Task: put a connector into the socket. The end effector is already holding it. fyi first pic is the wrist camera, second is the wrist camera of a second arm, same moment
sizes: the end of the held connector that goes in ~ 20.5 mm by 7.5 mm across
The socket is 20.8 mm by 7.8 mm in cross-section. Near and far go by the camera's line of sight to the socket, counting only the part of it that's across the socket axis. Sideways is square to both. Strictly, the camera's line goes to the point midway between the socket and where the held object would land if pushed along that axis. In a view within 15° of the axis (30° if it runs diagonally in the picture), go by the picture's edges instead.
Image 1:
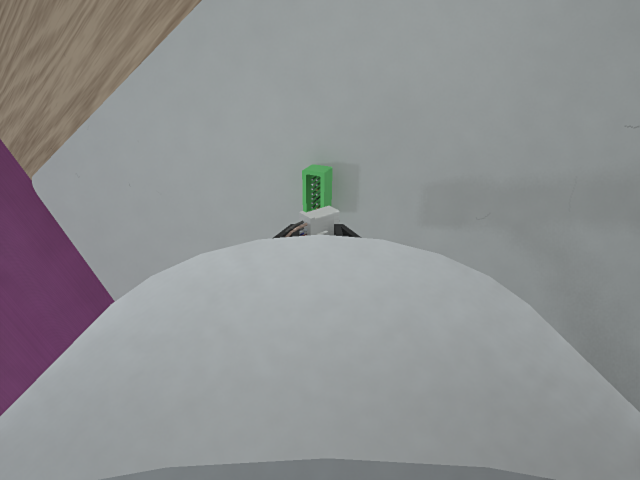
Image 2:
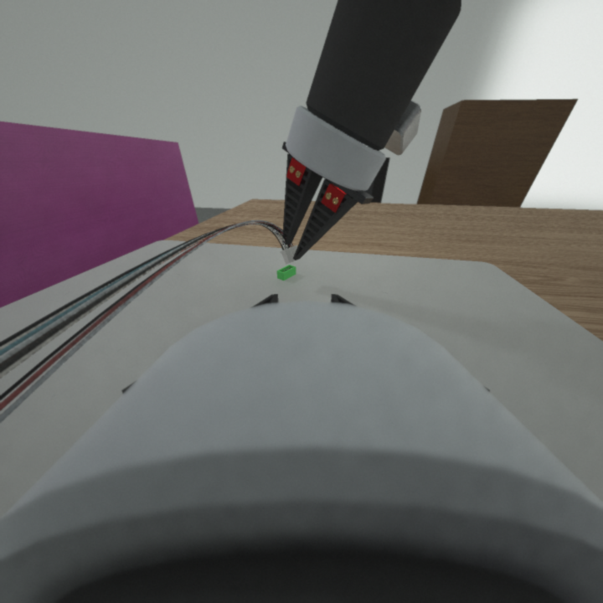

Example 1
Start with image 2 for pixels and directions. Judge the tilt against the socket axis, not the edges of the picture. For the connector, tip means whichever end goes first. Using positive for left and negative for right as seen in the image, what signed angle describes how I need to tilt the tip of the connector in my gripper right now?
20°

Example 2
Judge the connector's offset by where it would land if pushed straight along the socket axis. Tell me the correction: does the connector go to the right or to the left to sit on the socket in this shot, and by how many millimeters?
To the left, 9 millimeters

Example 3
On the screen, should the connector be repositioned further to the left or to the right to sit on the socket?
It should be repositioned further to the left.

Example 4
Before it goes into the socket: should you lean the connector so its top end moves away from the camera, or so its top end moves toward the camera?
toward

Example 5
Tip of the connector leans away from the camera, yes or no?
No

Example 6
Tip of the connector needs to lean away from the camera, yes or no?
Yes

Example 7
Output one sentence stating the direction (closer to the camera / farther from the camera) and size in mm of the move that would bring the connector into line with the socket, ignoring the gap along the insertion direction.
Move it 17 mm farther from the camera.
